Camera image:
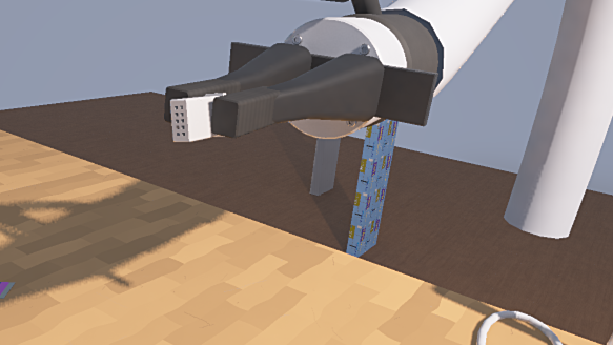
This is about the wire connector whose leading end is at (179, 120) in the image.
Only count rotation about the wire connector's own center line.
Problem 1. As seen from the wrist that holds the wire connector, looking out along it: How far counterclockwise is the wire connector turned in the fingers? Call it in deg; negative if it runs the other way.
-12
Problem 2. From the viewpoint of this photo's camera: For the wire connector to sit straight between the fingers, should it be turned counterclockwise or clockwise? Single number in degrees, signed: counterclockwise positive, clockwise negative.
-12
